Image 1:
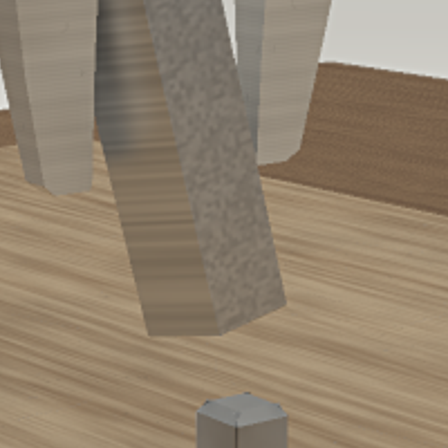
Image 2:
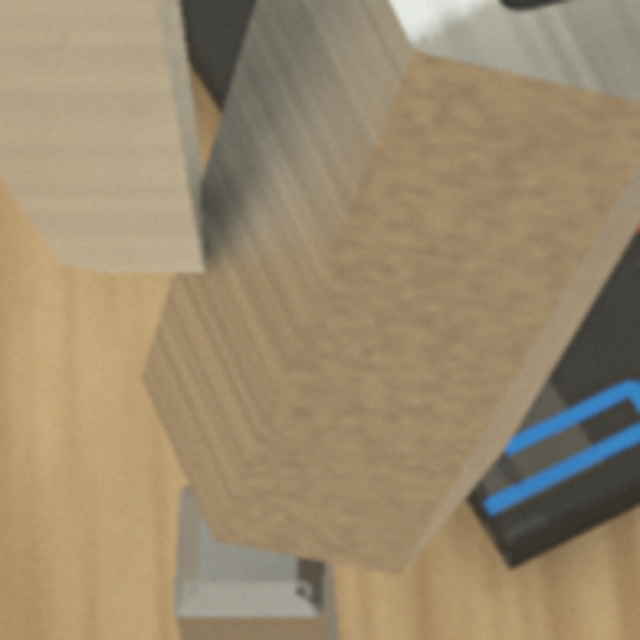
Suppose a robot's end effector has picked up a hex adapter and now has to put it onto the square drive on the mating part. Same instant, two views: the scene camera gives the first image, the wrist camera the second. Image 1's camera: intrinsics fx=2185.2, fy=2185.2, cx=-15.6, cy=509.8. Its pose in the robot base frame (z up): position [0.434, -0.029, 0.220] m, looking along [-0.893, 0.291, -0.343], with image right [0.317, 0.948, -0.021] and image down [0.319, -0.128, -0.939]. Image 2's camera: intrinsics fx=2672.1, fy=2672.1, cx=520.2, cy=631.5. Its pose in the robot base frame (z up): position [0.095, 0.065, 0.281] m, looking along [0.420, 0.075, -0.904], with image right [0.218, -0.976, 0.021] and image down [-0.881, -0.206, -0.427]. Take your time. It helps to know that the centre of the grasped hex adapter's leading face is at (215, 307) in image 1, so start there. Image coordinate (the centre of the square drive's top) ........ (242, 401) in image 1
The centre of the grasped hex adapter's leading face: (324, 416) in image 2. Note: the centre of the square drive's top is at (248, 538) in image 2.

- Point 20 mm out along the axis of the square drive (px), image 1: (245, 261)
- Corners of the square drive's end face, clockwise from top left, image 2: (189, 484), (311, 484), (308, 594), (184, 593)
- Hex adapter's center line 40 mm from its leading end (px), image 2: (502, 22)
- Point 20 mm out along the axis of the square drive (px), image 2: (223, 377)
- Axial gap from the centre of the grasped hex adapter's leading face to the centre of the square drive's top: 15 mm
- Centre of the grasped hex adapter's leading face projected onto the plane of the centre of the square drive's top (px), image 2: (335, 530)
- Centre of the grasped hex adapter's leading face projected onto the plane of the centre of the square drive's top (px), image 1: (213, 409)
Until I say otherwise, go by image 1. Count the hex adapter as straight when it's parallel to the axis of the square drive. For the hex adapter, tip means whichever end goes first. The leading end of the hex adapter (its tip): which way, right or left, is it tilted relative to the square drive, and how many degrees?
Right, 13°
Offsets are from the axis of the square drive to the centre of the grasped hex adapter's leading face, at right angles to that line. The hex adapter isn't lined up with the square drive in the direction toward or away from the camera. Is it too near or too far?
Too near
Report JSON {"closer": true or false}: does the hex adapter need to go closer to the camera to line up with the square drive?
{"closer": false}
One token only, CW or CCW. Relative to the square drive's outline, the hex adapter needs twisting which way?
CW
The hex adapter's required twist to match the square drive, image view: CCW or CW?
CW
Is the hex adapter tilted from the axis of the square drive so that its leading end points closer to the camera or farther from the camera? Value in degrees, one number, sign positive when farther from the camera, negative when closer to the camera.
7
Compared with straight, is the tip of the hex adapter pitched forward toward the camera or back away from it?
The tip is pitched back away from the camera.
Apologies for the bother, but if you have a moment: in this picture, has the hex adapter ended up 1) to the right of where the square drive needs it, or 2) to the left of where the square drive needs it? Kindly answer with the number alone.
2
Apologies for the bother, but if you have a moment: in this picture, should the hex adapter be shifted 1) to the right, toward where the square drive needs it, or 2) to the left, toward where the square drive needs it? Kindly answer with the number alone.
1
